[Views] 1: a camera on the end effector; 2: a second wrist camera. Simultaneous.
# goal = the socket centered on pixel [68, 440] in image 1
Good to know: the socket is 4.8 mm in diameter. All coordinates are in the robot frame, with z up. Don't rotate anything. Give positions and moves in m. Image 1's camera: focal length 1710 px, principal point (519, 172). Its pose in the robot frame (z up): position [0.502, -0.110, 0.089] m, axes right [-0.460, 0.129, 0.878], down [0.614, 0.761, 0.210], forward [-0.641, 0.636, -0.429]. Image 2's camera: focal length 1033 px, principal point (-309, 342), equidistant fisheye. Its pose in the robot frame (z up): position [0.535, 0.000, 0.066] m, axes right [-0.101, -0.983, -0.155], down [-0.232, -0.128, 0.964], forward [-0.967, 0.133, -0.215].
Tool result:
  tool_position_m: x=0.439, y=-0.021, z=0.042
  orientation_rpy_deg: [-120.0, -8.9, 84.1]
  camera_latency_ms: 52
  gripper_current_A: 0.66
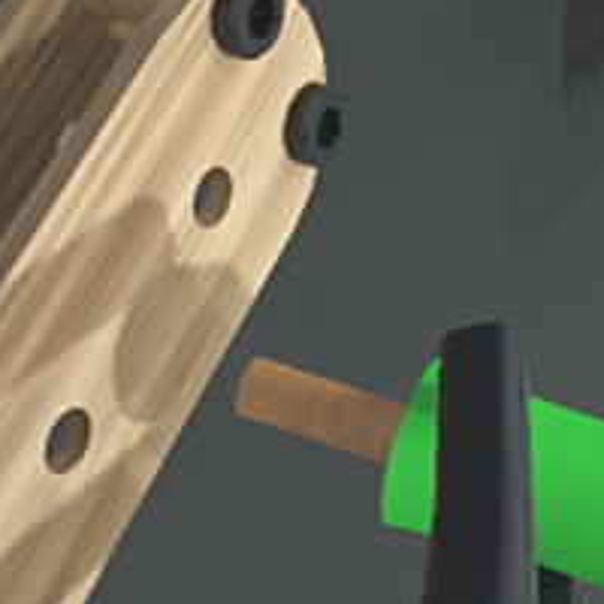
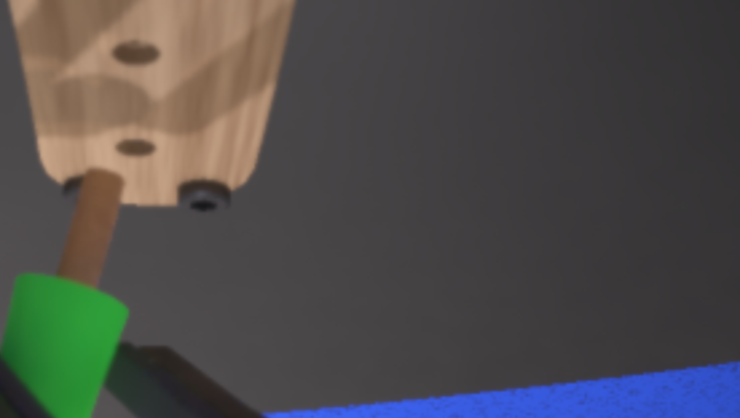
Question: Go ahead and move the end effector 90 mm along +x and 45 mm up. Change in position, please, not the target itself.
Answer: x=0.090, y=0.000, z=0.045
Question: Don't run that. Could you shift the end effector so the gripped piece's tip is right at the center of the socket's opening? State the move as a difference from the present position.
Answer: x=0.009, y=0.000, z=-0.009
